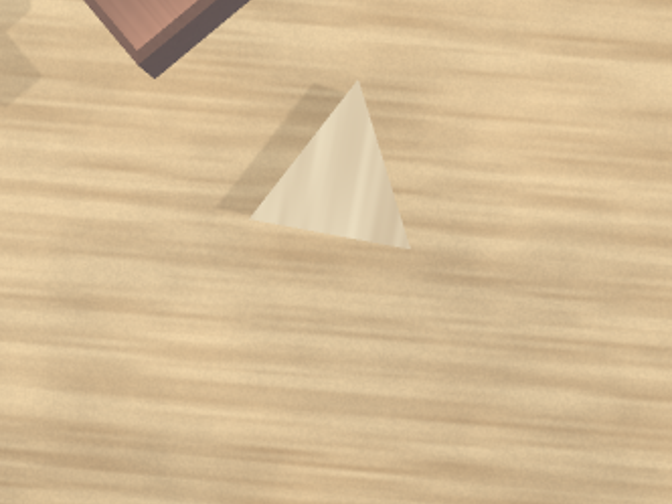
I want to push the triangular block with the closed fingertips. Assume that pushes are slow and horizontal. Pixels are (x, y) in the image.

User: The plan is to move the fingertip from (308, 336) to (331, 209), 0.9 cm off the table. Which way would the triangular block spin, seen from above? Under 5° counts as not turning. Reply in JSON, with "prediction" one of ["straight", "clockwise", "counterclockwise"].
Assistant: {"prediction": "straight"}
